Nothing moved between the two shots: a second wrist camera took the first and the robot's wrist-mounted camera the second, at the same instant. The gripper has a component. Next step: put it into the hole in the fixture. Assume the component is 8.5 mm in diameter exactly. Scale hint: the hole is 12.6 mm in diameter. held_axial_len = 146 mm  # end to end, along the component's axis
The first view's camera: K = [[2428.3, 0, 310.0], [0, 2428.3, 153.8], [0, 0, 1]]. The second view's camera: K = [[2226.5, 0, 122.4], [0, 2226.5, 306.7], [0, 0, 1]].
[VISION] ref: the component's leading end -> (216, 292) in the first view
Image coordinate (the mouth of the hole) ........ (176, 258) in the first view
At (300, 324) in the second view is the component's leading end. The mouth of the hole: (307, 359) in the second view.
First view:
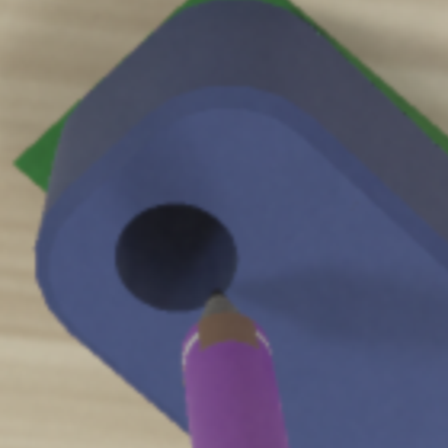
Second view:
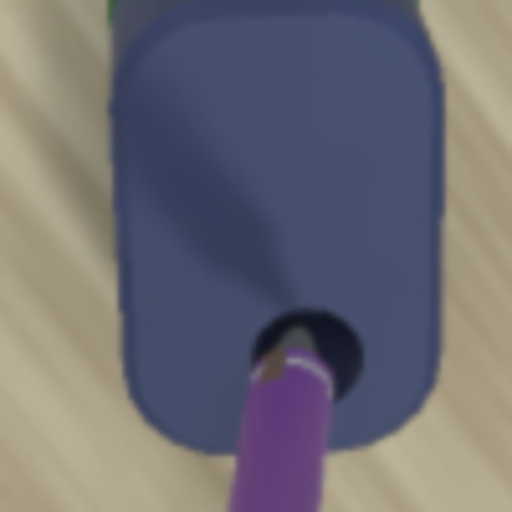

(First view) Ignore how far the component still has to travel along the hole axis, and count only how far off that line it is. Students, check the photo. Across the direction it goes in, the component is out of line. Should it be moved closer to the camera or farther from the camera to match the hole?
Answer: Closer
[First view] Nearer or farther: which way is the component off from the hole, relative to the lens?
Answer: Farther
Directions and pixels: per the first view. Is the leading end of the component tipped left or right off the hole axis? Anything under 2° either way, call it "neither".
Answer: left
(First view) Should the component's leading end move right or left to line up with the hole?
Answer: left
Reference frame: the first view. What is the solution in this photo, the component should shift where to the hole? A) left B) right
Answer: A
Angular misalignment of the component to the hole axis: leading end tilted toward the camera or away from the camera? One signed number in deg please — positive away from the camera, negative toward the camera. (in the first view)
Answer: 6
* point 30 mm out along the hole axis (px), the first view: (159, 411)
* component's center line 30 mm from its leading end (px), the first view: (236, 424)
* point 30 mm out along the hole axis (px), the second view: (329, 496)
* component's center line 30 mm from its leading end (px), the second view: (281, 457)
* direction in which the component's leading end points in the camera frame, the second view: [0.13, -0.42, 0.90]
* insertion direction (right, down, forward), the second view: [0.00, -0.43, 0.91]
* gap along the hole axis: 1.5 mm
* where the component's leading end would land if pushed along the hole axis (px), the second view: (299, 318)
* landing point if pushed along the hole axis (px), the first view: (217, 285)
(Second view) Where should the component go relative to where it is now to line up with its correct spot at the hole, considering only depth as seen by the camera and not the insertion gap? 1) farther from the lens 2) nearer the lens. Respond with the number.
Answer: 1
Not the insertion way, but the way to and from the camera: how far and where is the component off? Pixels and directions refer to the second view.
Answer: 5.2 mm too close to the camera
